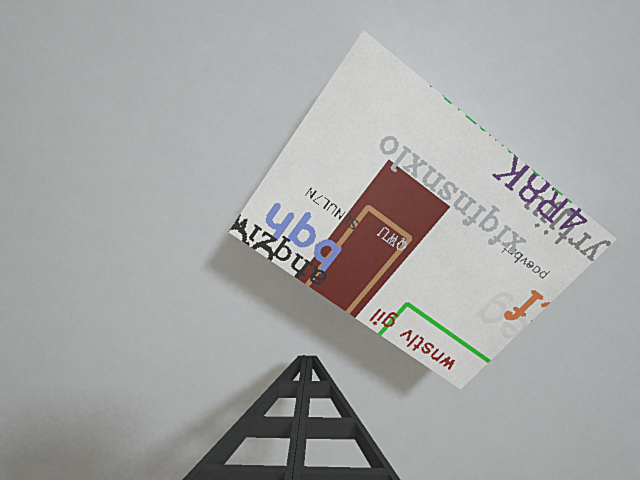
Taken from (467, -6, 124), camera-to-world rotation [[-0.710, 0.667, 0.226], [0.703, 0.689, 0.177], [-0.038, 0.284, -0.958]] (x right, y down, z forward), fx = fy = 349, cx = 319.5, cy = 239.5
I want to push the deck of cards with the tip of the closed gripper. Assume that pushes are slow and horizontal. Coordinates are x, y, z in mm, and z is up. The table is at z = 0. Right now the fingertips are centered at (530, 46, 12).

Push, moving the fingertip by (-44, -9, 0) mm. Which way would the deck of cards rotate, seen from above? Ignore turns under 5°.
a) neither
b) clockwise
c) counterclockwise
a

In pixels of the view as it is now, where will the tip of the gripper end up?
(378, 269)

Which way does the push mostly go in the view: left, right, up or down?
up
